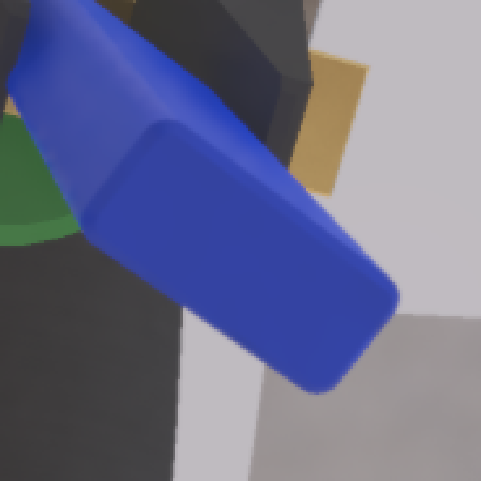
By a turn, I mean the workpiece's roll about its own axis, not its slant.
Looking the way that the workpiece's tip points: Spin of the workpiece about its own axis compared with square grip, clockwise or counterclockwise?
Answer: counterclockwise
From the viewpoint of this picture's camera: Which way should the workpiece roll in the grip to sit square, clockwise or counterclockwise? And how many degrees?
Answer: counterclockwise, 21 deg
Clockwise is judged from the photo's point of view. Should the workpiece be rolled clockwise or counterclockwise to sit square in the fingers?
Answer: counterclockwise
